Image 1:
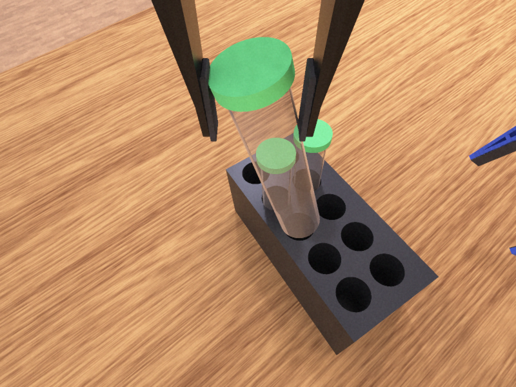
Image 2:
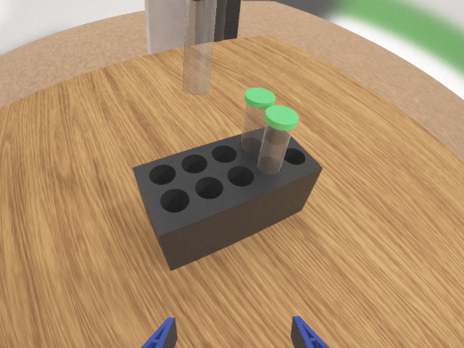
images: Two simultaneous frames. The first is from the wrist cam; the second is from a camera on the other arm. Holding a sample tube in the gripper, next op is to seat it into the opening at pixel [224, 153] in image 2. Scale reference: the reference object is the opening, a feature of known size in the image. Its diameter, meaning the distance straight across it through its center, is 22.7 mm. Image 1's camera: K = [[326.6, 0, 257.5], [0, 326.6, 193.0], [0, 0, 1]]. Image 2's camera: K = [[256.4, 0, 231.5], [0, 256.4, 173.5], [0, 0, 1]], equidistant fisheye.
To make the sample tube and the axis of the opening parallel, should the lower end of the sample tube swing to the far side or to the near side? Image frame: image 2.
Far side
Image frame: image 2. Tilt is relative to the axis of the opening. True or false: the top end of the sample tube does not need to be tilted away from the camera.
True
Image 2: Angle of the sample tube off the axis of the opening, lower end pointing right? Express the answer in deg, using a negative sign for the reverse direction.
-1
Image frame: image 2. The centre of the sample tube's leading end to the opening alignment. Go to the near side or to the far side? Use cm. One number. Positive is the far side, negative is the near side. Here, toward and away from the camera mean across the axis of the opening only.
-0.70
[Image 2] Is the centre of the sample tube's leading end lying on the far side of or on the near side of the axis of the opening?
Far side
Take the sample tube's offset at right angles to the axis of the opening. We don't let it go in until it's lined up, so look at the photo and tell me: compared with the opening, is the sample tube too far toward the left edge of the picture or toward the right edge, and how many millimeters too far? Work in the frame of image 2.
Toward the left edge, 25.3 mm
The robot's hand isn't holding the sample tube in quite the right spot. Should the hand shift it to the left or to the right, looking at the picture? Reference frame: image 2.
It should shift it to the right.
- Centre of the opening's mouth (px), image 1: (299, 226)
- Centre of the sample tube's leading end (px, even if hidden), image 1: (300, 220)
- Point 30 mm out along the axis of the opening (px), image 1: (301, 205)
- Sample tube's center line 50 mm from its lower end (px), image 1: (281, 165)
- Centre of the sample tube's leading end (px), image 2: (196, 90)
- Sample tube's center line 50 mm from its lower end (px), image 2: (199, 26)
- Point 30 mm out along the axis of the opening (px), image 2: (226, 127)
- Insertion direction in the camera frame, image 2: [-0.08, 0.67, 0.74]
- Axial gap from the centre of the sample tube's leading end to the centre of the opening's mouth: 5.95 cm
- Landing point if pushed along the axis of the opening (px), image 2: (196, 147)
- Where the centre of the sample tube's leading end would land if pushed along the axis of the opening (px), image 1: (295, 260)
